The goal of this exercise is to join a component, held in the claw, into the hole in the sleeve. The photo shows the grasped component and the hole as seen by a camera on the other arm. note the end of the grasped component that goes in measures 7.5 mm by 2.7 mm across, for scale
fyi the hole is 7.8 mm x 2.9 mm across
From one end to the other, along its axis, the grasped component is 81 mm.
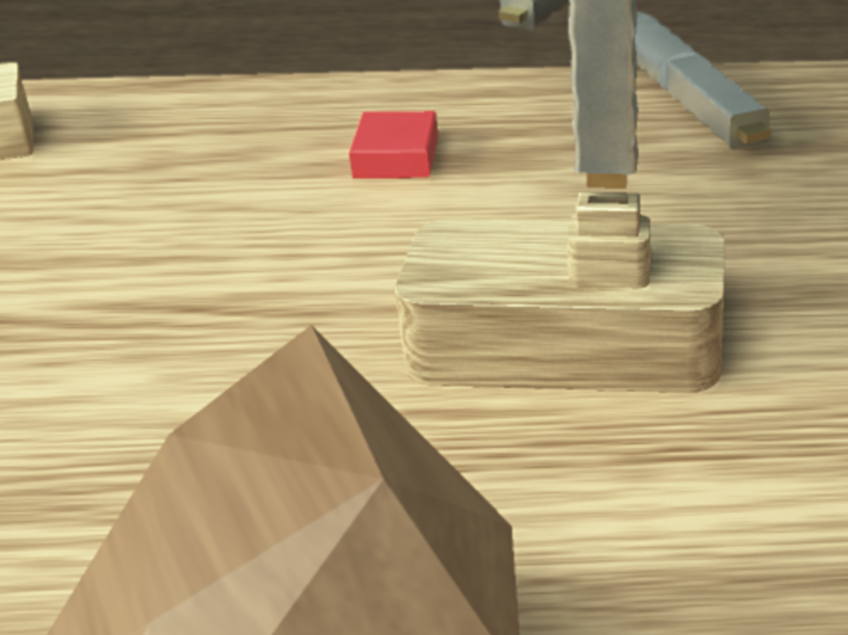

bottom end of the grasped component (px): [607, 185]
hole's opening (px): [608, 200]
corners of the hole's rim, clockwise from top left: [588, 196], [628, 196], [627, 204], [587, 203]
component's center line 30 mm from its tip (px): [603, 33]
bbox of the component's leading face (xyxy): [587, 181, 627, 189]
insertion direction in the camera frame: [0.00, 0.80, 0.60]
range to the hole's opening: 26.7 cm
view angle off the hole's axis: 62 degrees
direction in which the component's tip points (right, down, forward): [-0.01, 0.80, 0.60]
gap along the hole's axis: 3.1 mm
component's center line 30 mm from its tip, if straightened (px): [603, 33]
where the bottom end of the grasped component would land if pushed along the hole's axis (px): [607, 199]

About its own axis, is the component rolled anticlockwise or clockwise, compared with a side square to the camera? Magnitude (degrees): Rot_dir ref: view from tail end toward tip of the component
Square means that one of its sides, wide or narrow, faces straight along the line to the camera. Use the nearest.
clockwise, 5 degrees

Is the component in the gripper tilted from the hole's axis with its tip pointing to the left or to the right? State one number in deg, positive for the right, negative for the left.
0
